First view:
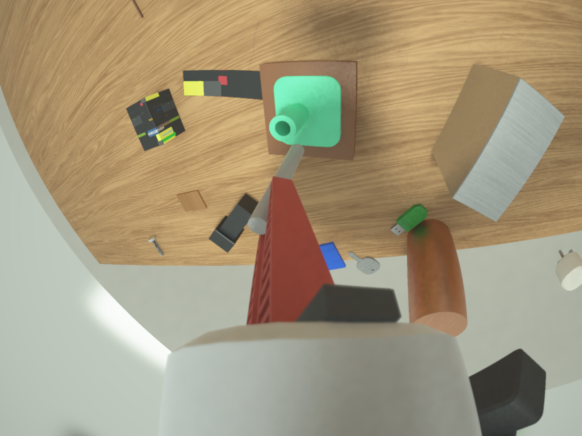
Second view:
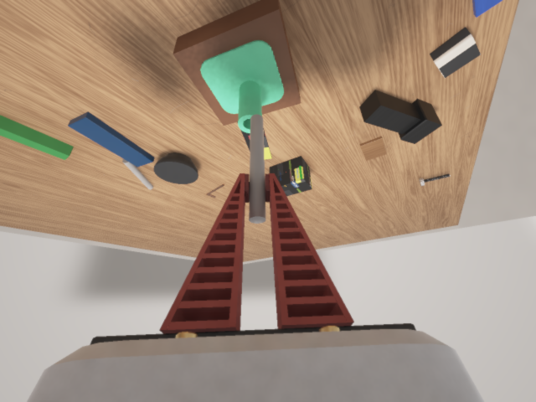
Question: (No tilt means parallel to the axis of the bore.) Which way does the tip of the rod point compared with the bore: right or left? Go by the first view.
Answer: Left
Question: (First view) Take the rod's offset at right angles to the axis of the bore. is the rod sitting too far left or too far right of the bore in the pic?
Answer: too far right
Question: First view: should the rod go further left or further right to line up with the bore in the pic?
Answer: further left
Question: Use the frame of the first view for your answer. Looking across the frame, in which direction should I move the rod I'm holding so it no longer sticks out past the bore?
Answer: To the left.
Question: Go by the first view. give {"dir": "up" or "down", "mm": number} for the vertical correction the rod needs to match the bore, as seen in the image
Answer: {"dir": "up", "mm": 9.9}
